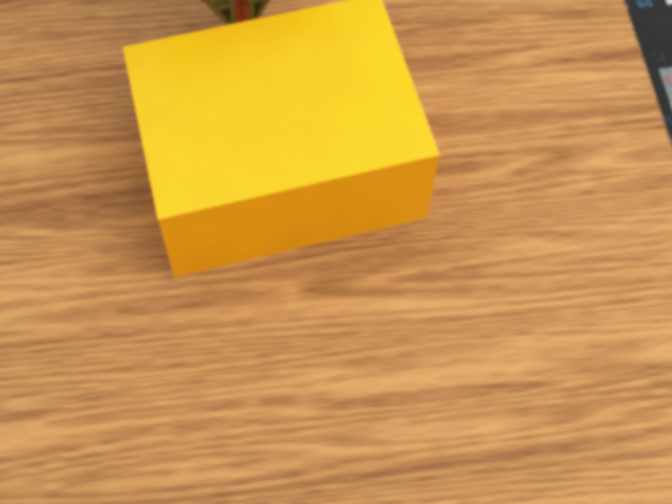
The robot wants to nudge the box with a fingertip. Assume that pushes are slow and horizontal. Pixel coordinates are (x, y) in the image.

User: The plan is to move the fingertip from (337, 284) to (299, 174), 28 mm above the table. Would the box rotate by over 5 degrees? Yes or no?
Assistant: No
